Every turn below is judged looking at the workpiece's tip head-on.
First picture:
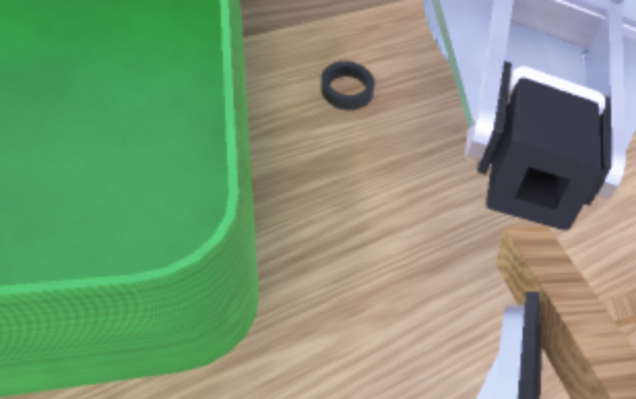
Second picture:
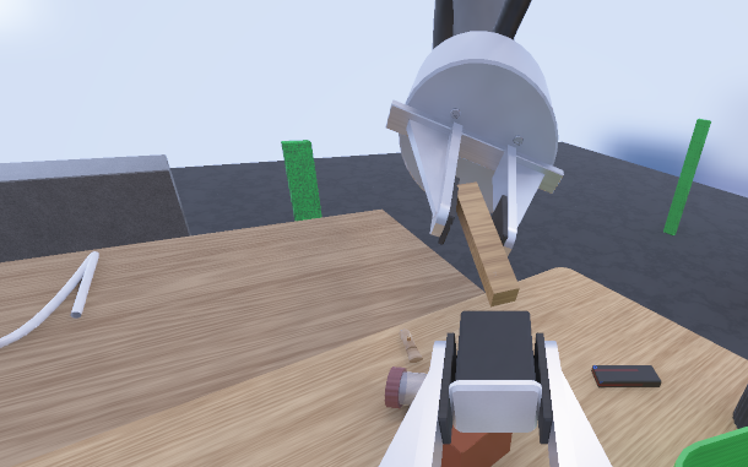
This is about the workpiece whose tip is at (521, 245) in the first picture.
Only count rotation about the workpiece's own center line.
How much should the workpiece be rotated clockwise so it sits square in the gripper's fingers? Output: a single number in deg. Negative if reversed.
17
